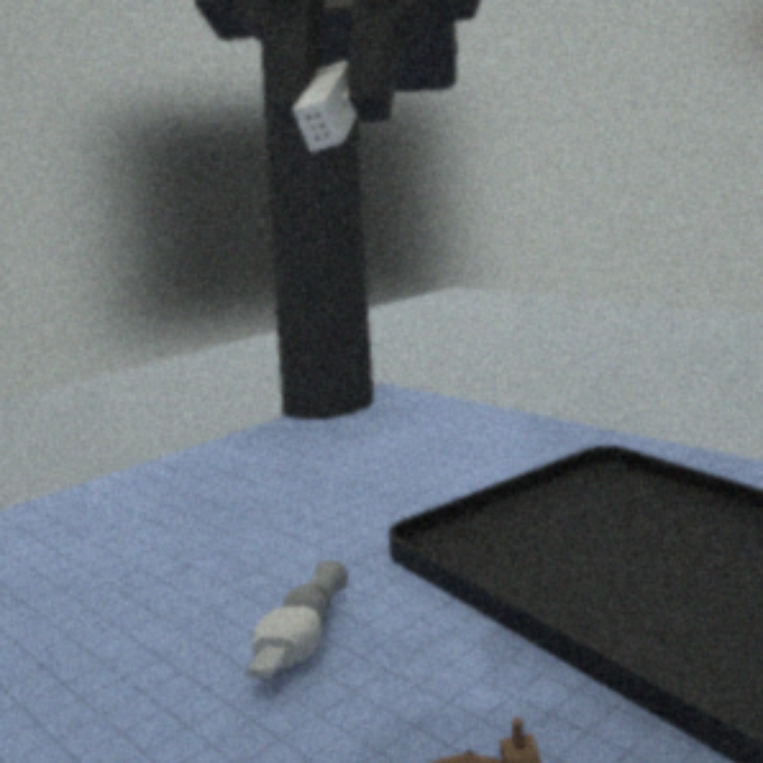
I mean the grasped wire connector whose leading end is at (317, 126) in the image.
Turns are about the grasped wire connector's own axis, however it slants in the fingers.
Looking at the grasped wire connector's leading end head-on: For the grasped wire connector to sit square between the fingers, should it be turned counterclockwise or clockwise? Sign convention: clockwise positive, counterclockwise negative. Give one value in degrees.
12

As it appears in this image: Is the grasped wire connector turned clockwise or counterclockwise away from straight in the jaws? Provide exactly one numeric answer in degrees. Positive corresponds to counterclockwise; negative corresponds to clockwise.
12
